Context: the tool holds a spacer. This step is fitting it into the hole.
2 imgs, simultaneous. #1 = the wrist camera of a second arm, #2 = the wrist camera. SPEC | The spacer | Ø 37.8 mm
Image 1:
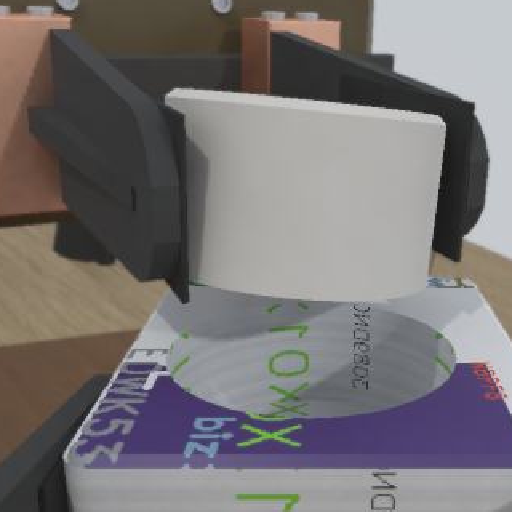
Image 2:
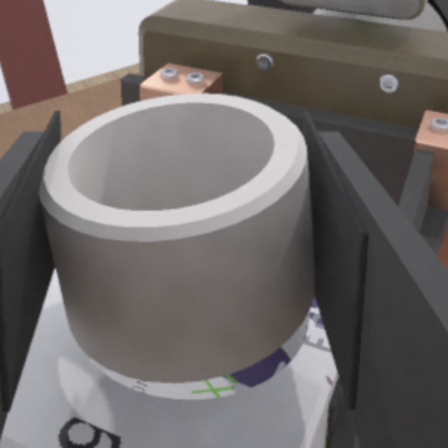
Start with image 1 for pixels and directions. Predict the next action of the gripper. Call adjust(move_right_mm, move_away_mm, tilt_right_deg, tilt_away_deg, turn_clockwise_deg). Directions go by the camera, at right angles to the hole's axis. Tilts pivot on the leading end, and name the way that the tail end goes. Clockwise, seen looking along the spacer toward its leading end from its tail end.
adjust(2.6, -6.3, -6, -5, 0)
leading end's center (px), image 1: (291, 266)
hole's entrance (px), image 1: (311, 349)
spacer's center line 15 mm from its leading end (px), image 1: (302, 159)
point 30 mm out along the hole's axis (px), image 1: (310, 126)
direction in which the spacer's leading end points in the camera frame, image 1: [-0.10, 0.98, 0.15]
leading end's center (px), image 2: (190, 280)
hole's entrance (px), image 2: (190, 304)
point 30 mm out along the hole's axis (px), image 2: (192, 140)
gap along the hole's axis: 9.9 mm
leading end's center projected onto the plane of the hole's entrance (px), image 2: (189, 334)
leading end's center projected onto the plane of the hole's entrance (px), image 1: (292, 332)
